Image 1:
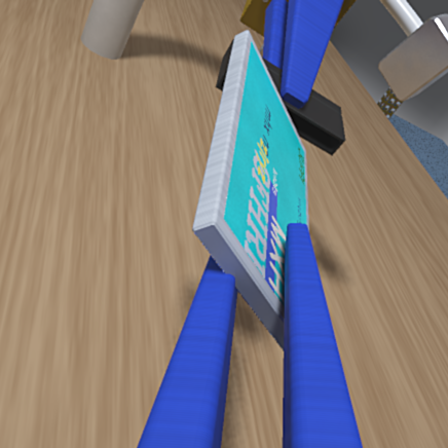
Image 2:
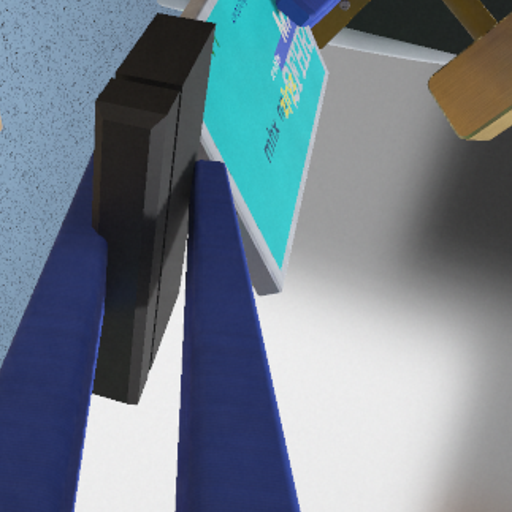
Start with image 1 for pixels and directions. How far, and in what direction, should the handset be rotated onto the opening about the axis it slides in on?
33 degrees counterclockwise

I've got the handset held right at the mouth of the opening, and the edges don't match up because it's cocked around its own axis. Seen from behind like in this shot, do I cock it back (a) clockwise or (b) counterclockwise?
b

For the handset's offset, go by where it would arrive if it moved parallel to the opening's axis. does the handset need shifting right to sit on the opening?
yes

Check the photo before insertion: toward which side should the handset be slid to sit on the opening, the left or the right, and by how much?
The right, 5.0 mm

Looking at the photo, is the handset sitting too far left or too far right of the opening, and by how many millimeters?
Too far left, 5.0 mm

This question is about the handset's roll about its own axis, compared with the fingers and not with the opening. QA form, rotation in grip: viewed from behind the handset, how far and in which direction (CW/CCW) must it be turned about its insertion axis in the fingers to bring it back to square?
28° CW

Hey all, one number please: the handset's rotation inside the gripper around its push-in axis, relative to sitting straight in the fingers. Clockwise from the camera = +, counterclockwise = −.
-28°

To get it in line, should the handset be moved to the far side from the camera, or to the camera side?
To the far side from the camera, 14.3 mm.
